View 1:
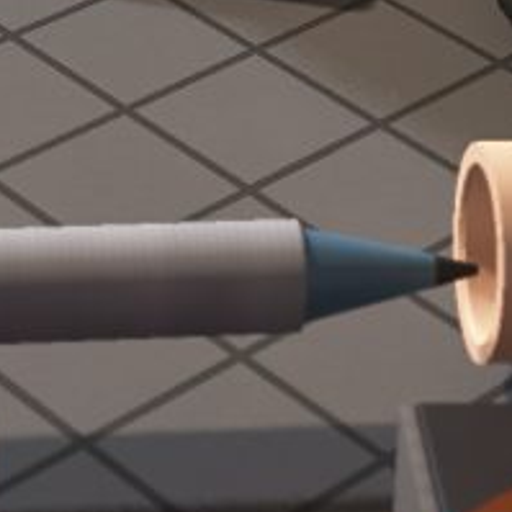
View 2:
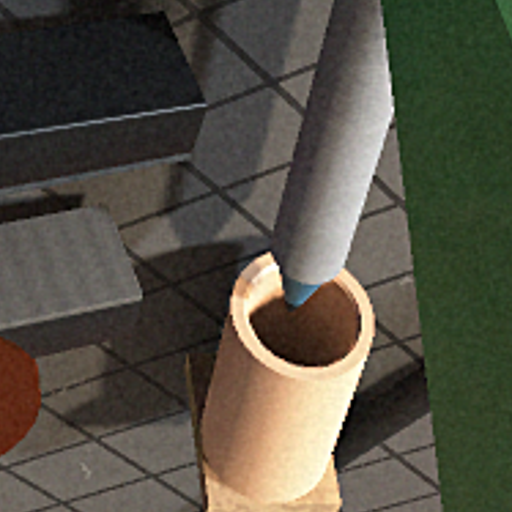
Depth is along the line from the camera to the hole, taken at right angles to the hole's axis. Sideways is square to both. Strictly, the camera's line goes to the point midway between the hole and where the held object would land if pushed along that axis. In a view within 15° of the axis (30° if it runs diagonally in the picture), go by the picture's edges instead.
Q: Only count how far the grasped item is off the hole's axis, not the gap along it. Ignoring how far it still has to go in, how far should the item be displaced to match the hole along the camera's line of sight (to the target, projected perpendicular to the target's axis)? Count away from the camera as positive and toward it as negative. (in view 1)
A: +0.7 mm
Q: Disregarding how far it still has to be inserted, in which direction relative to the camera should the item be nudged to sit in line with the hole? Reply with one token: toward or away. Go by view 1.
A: away
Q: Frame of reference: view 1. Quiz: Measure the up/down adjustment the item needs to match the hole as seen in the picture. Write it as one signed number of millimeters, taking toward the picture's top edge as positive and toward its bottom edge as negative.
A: +1.0 mm
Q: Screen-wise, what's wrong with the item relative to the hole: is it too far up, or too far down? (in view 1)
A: It's too far down on the screen.
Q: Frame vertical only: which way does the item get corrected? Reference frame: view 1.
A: Toward the top
